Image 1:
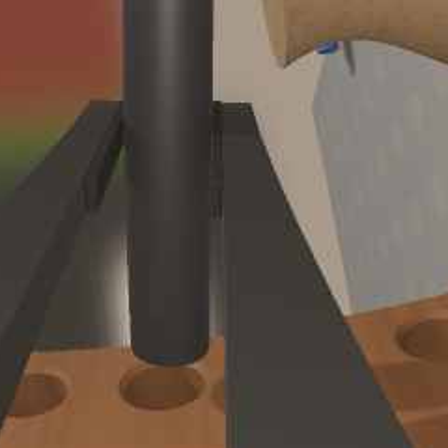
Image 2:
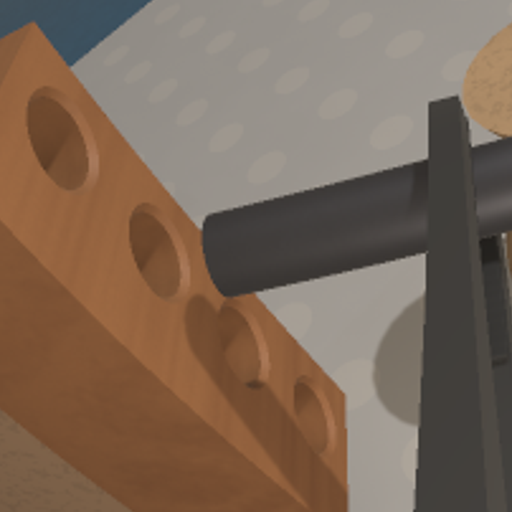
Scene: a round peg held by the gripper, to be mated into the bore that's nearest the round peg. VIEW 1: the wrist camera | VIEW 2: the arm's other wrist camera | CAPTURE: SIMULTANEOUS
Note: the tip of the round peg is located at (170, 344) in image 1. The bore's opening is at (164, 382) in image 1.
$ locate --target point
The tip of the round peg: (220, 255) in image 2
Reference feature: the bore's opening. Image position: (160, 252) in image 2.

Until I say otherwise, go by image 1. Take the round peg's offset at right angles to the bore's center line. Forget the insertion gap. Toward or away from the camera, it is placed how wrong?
Too much toward the camera
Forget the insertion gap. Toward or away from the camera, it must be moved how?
Away from the camera
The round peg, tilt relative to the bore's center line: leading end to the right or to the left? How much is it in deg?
8° left
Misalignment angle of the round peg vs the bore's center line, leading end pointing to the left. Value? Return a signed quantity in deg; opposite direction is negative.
8
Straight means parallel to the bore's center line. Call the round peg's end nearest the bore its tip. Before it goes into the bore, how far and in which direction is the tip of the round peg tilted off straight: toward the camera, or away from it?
2° away from the camera
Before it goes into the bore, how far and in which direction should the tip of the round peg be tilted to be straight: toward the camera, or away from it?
2° toward the camera
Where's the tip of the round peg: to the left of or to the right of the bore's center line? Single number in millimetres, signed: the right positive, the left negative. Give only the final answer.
2.6
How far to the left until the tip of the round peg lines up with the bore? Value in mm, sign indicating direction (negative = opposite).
2.6
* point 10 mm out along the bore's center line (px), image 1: (156, 343)
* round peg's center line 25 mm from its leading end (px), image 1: (168, 231)
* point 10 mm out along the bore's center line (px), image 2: (207, 235)
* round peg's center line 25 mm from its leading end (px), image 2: (357, 223)
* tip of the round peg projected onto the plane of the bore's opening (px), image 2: (167, 274)
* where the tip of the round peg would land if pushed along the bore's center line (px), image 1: (178, 388)
